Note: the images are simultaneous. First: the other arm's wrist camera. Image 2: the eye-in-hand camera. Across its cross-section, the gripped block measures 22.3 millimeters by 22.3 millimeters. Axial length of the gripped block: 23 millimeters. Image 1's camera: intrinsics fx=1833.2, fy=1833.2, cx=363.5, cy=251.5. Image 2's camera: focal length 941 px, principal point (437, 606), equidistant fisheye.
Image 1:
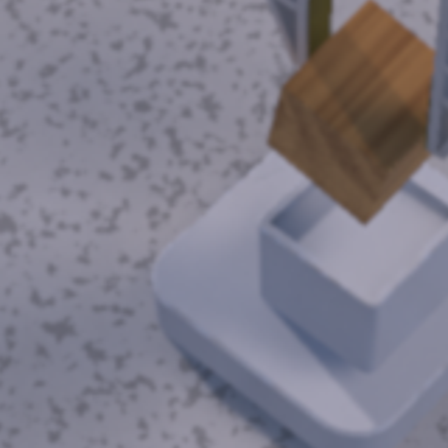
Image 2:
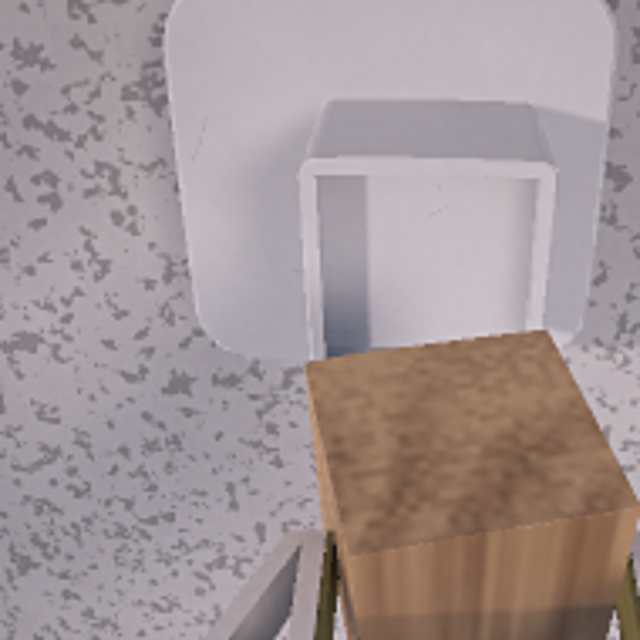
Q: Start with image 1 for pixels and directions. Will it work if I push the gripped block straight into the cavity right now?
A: Not yet. Tilt the gripped block's rear end 7.7° left and 12.7° away from the camera, pivoting on its leading end. Shift the gripped block 2.1 mm right and 3.4 mm away from the camera. Then slide it straight in.
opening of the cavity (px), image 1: (363, 217)
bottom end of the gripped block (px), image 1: (356, 142)
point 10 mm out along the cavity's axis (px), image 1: (365, 185)
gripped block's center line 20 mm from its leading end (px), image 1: (375, 91)
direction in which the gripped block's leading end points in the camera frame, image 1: [-0.16, 0.35, 0.92]
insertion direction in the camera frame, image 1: [-0.04, 0.56, 0.83]
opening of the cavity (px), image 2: (427, 273)
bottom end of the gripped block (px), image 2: (427, 434)
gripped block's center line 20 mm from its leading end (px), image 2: (482, 593)
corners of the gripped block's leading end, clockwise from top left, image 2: (303, 361), (546, 328), (527, 496), (323, 530)
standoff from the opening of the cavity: 26.9 mm
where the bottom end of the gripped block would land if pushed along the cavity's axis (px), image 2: (429, 302)
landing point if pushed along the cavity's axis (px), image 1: (351, 231)
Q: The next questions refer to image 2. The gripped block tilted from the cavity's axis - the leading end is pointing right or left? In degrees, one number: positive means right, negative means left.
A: -13.7
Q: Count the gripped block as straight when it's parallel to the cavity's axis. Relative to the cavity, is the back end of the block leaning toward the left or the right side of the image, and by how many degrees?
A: Toward the right side, 13.7 degrees
